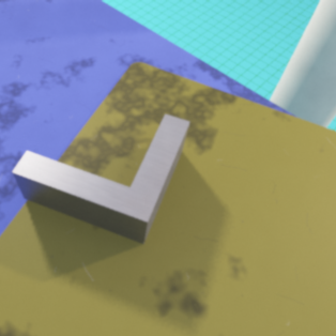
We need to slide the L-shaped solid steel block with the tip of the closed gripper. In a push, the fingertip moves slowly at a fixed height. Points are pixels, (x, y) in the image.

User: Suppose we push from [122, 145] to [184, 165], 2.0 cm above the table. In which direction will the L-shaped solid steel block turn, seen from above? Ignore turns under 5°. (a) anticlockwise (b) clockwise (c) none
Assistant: b
